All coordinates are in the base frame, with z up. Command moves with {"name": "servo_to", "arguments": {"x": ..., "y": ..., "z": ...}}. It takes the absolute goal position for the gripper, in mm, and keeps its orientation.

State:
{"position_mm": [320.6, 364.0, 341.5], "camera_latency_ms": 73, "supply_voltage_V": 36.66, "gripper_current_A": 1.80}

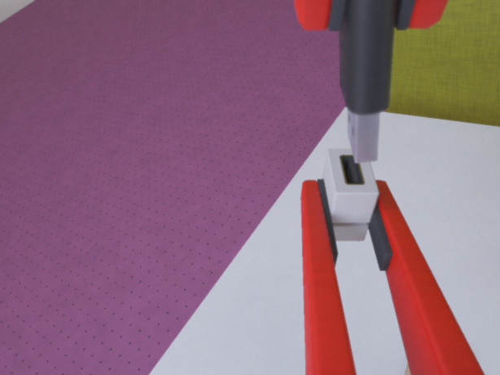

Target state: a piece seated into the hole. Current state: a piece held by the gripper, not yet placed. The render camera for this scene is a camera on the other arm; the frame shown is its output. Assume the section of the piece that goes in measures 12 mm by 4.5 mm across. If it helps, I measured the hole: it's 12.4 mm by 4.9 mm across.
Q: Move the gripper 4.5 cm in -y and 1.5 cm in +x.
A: {"name": "servo_to", "arguments": {"x": 335.6, "y": 319.0, "z": 341.5}}
